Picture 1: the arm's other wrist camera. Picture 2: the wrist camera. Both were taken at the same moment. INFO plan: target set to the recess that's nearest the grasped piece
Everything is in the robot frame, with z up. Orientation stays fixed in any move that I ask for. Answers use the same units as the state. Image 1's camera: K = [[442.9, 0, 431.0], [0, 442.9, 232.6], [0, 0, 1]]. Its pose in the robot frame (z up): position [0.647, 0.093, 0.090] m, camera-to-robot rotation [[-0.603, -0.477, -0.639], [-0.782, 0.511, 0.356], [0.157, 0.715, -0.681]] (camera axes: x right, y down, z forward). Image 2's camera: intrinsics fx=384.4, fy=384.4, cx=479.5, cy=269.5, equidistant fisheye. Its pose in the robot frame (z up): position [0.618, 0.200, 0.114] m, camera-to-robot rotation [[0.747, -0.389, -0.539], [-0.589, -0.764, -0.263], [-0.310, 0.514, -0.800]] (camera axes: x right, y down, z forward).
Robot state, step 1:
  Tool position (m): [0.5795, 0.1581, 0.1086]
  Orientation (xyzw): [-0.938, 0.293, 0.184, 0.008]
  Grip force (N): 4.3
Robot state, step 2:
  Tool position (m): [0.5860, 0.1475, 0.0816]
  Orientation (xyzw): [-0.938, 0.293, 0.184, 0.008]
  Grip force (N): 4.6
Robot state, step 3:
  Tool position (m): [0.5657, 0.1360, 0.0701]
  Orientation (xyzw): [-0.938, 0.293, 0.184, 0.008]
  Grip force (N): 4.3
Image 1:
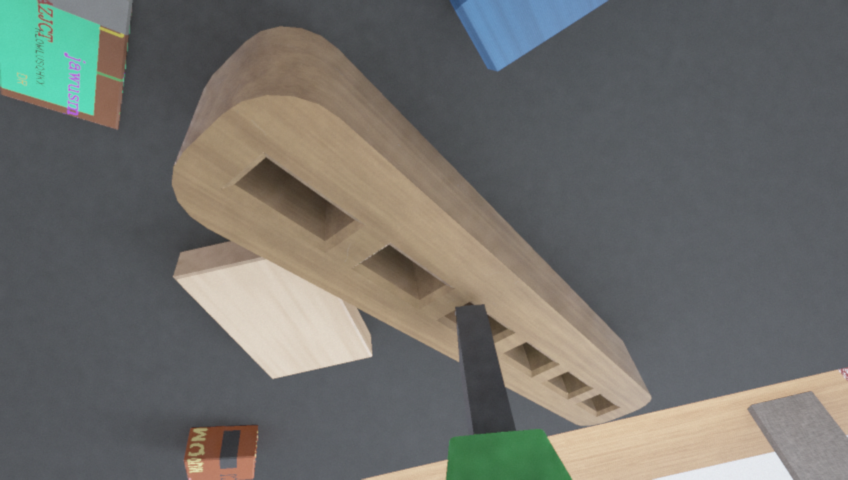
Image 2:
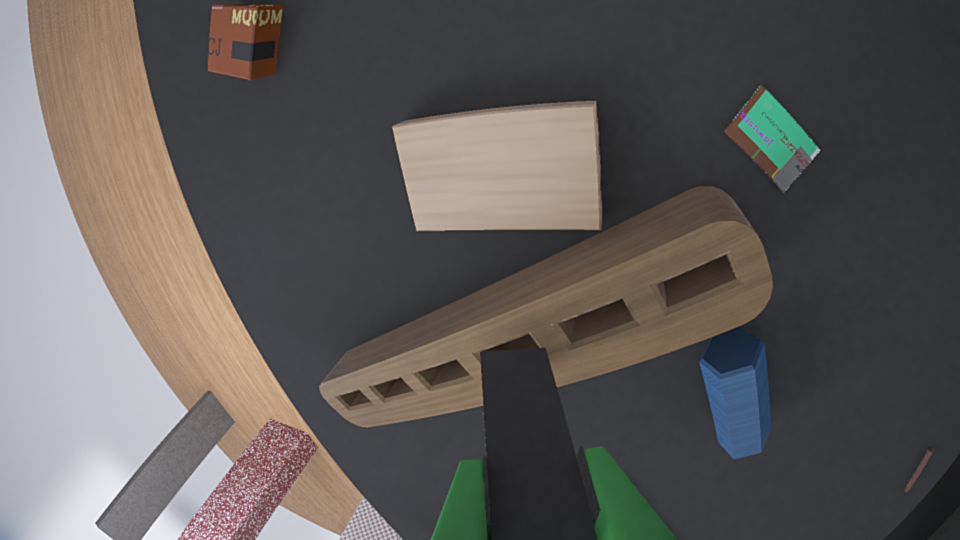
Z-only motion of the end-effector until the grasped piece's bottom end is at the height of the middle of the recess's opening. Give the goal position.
[0.5657, 0.1360, 0.0660]
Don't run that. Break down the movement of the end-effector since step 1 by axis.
[-0.0138, -0.0221, -0.0385]
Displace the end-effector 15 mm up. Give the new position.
[0.5657, 0.1360, 0.0851]
